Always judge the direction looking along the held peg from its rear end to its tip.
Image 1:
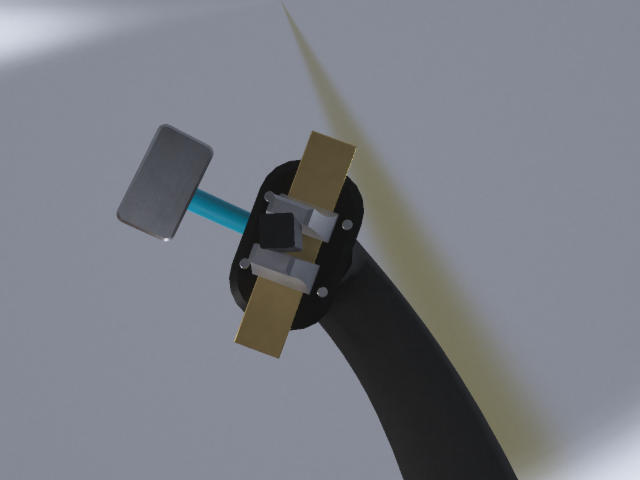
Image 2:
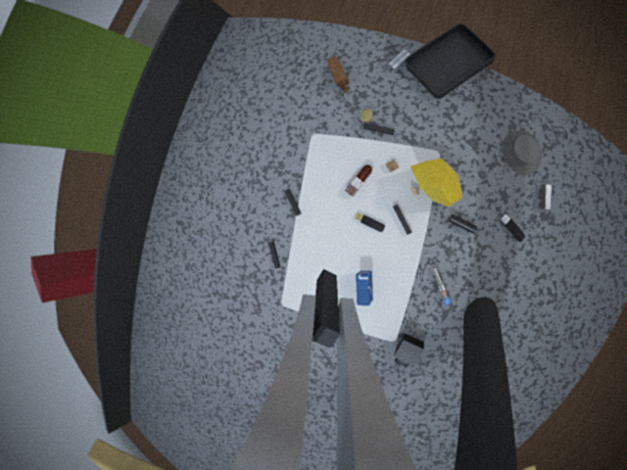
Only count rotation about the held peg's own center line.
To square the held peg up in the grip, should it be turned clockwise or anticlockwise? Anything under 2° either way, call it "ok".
Anticlockwise
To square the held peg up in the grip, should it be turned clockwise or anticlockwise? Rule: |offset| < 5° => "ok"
Anticlockwise
